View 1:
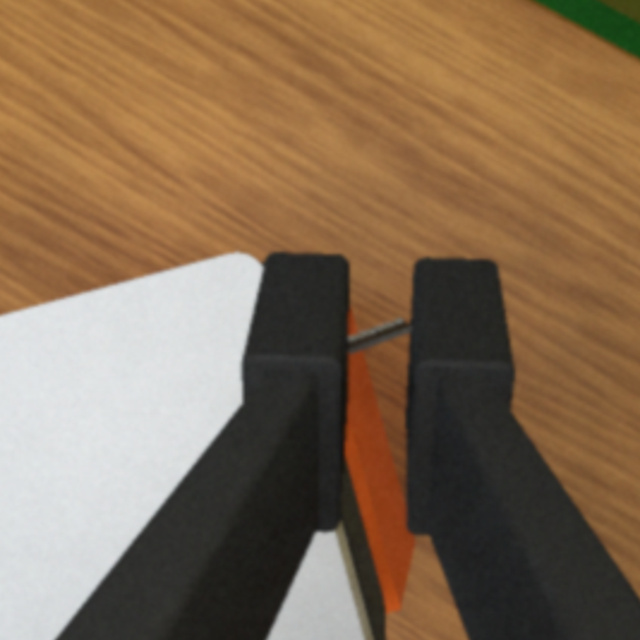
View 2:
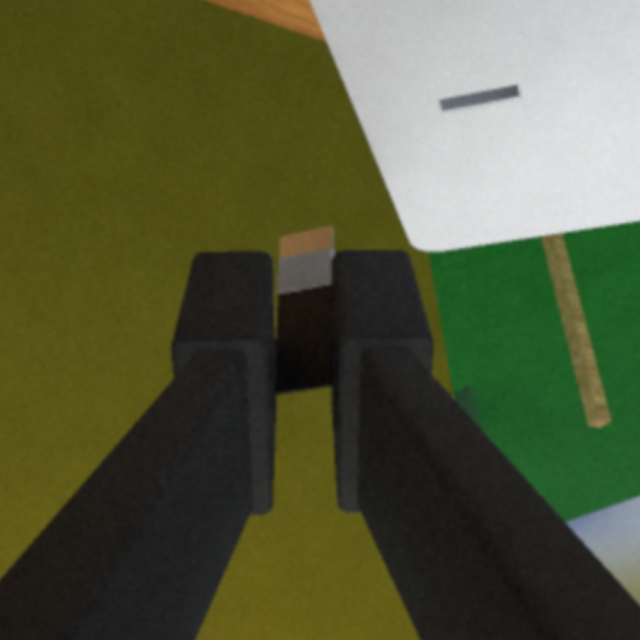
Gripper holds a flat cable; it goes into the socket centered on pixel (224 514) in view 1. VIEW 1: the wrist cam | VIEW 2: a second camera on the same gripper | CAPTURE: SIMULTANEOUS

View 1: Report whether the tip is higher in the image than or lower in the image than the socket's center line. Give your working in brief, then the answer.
Tip at [374, 330], socket at [224, 514]
Gap along the axis ≈ 2.8 mm
Pushed straight in, it lands at [374, 331]
Its miss has a component of 182.3 px toward the top of the picture
Scale that way ≈ 6.75 px/mm
Offset = 182.3 / 6.75 = 27.0 mm
=> Higher
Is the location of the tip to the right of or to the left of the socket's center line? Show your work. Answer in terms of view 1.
Tip at [374, 330], socket at [224, 514]
Gap along the axis ≈ 2.8 mm
Pushed straight in, it lands at [374, 331]
Its miss has a component of 149.2 px to the right
Scale that way ≈ 6.74 px/mm
Offset = 149.2 / 6.74 = 22.1 mm
=> Right
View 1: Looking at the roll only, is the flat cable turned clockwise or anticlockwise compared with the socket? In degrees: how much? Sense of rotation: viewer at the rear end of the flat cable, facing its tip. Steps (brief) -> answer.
Across its tip, its midline runs from [347, 340] to [400, 321]
Matched to the socket, that would run from [346, 338] to [401, 323]
So it's rolled about 5° anticlockwise
=> 5 deg anticlockwise
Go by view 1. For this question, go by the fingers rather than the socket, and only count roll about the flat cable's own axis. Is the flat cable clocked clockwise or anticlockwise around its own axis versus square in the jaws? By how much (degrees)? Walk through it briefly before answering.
Across its tip, its midline runs from [347, 340] to [400, 321]
Square in the fingers, that would run from [345, 330] to [402, 331]
So it's rolled about 22° anticlockwise
=> 22 deg anticlockwise
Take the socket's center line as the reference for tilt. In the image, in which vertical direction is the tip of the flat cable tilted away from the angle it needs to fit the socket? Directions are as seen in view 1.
Up
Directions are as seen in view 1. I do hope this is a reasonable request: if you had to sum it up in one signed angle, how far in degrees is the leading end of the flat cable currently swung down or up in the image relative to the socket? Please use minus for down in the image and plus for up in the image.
+6°
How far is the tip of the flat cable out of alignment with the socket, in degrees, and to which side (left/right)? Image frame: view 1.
2 degrees, left
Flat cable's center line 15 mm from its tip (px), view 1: [377, 335]
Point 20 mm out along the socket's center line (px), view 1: [200, 533]
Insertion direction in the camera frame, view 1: [-0.01, 0.05, 1.00]
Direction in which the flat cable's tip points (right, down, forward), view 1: [-0.04, -0.05, 1.00]
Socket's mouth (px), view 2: [479, 99]
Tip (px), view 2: [307, 233]
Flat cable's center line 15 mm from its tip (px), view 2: [304, 320]
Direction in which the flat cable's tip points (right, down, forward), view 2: [0.00, -0.85, 0.53]
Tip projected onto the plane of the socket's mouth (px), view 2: [307, 217]
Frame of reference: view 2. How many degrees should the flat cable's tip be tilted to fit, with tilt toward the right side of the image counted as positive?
-2°
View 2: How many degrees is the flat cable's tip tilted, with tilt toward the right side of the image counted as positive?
2°
